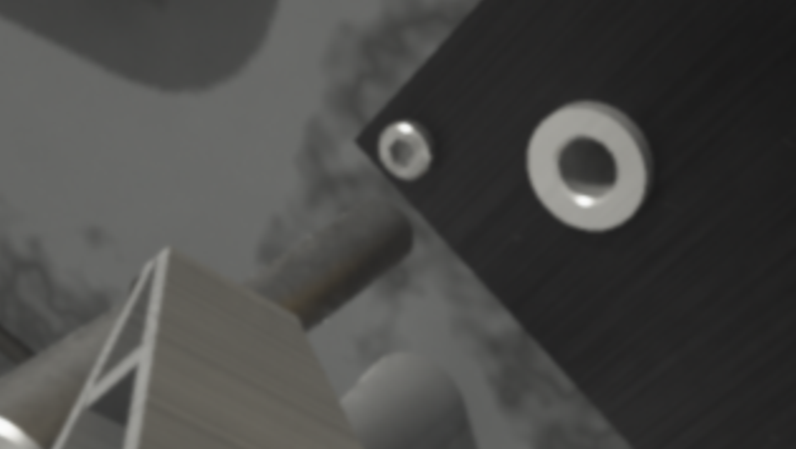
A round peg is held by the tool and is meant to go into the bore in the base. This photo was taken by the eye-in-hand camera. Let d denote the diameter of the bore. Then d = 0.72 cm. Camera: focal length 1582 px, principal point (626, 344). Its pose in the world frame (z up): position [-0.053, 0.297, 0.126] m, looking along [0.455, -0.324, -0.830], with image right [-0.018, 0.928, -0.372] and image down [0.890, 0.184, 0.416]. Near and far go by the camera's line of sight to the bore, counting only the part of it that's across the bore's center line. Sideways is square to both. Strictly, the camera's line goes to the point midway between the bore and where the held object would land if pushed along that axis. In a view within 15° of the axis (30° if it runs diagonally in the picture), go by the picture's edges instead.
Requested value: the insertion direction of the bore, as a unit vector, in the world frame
[0.00, 0.00, -1.00]
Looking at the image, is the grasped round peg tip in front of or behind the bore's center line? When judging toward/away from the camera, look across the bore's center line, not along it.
Behind
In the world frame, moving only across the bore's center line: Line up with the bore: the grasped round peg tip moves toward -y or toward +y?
+y
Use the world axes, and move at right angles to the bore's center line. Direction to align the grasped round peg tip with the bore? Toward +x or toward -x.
+x
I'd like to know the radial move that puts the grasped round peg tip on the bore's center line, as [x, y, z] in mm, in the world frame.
[3.6, 7.4, 0.0]
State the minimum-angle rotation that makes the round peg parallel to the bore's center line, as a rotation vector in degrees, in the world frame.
[0, 0, 0]
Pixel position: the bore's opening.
(585, 170)
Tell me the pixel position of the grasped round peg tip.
(385, 229)
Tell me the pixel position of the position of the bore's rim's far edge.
(563, 186)
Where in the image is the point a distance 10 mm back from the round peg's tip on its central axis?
(329, 269)
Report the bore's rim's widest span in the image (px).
65
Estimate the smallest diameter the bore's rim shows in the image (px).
55
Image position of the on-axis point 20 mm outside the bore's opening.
(507, 234)
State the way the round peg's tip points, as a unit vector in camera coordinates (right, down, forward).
[0.37, -0.42, 0.83]
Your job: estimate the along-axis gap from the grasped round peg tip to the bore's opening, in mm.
31.2
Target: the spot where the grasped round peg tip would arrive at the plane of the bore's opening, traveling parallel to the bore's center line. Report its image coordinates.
(525, 129)
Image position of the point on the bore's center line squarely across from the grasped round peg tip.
(455, 277)
